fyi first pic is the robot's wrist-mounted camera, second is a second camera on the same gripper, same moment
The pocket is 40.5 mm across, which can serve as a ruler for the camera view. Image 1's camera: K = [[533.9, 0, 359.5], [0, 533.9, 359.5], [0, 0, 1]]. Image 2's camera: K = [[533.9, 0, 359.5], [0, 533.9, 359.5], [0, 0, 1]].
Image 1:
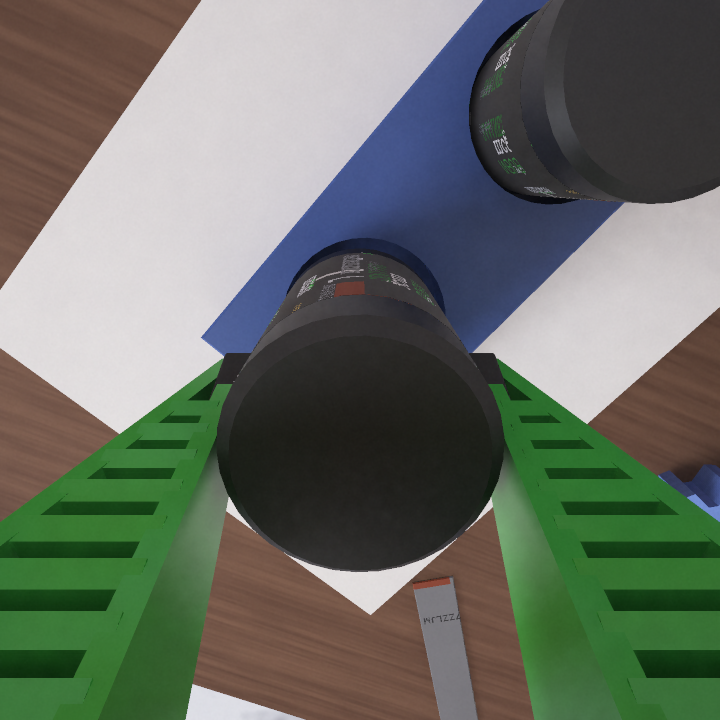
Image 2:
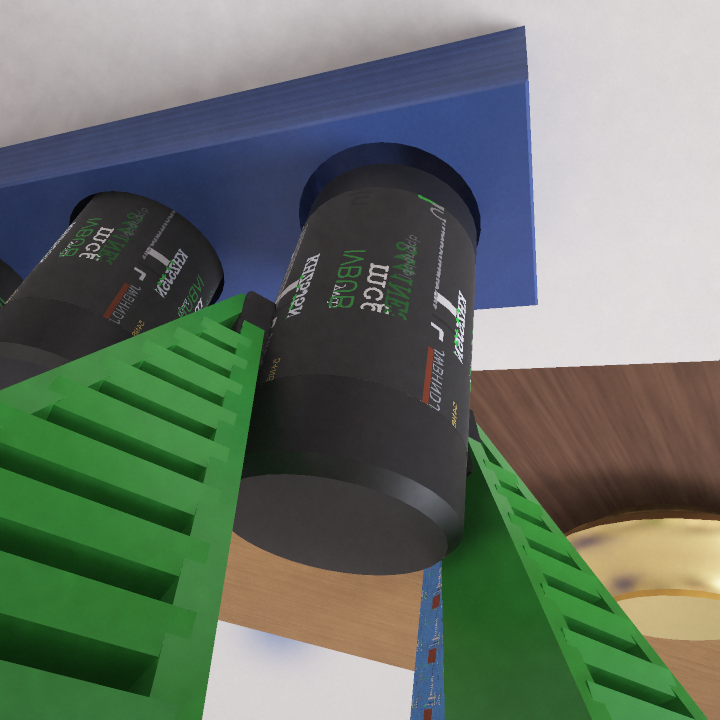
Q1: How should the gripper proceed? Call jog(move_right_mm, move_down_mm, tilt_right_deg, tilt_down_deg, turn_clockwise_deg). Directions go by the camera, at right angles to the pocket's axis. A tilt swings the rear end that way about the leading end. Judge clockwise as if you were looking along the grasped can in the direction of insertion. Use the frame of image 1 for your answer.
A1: jog(1.1, -0.2, 0, 0, 0)
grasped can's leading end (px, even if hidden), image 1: (359, 323)
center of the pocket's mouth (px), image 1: (364, 320)
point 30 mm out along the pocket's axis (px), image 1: (365, 358)
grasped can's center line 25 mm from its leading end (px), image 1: (359, 355)
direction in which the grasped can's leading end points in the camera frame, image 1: [0.00, -0.32, 0.95]
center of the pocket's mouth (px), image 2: (387, 228)
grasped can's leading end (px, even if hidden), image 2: (391, 236)
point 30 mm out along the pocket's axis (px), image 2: (366, 326)
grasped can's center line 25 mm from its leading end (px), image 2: (374, 316)
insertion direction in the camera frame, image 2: [0.17, -0.76, 0.62]
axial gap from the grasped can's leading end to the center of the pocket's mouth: 2 mm
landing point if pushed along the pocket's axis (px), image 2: (392, 230)
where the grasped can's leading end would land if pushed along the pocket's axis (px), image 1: (359, 321)
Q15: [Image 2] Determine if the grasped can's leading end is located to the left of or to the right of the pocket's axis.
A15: right
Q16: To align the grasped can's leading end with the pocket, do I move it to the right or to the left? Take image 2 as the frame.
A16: left
